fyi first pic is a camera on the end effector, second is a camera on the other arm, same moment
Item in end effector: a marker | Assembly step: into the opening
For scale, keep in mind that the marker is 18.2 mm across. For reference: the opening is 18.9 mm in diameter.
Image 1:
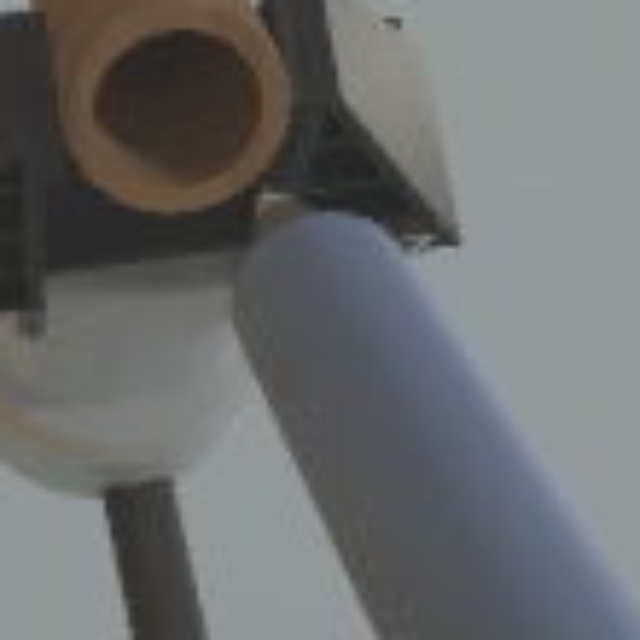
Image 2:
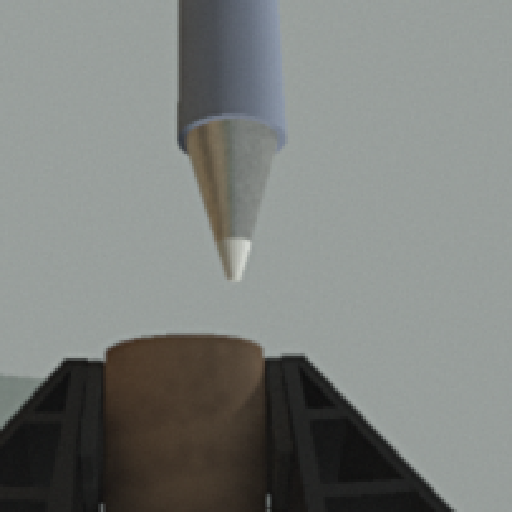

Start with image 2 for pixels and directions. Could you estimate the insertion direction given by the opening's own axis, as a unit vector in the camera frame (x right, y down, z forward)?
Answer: [-0.02, 0.88, -0.48]

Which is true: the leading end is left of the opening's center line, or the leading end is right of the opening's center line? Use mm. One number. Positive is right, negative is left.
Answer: +8

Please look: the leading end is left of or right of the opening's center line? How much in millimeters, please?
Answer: 8 mm right

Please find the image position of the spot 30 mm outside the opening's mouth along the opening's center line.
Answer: [182, 178]

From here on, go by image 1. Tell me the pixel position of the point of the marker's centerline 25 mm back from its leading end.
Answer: [323, 301]

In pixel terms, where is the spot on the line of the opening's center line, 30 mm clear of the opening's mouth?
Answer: [226, 234]

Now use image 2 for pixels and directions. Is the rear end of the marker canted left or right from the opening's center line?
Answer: right

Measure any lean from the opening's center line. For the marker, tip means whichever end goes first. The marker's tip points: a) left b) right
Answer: a

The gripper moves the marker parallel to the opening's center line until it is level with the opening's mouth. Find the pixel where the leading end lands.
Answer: [235, 340]

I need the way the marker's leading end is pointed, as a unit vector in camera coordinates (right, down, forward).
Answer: [-0.05, 0.86, -0.52]

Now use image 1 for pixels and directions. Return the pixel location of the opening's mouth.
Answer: [177, 110]

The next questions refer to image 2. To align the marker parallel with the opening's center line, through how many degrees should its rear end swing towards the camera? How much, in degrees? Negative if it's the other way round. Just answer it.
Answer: +2

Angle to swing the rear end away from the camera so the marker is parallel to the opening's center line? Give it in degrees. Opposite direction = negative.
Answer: -2

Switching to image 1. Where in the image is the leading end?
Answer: [267, 199]

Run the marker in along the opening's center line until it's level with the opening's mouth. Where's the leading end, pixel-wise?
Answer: [250, 162]

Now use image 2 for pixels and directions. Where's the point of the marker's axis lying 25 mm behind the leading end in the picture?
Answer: [231, 137]

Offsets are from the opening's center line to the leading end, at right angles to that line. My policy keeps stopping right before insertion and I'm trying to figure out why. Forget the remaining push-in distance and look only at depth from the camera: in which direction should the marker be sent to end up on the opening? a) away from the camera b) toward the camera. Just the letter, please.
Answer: a

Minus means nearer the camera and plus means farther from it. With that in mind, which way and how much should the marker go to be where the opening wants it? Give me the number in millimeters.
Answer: +7 mm

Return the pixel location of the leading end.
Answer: [233, 280]

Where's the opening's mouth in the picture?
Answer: [184, 351]
